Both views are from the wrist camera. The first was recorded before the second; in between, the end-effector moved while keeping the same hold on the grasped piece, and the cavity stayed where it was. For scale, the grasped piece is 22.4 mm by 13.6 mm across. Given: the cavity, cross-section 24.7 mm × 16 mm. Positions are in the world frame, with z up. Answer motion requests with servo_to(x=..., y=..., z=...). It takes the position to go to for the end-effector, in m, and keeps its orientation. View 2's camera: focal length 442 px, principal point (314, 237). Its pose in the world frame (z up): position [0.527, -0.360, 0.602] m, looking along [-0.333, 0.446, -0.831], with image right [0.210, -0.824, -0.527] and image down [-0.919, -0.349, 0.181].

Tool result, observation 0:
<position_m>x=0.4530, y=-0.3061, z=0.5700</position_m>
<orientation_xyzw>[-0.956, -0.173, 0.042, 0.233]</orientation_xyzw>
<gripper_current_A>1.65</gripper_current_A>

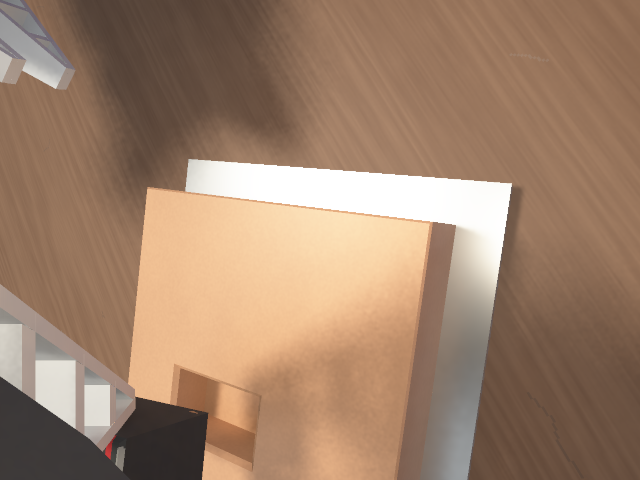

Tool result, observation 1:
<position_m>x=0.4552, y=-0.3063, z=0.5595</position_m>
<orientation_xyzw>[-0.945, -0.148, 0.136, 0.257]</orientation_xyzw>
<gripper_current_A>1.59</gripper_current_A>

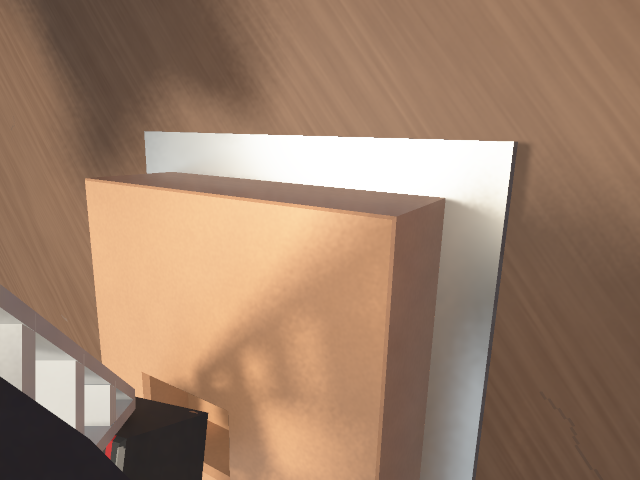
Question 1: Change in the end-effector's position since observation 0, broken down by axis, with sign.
x=0.0022, y=-0.0002, z=-0.0105
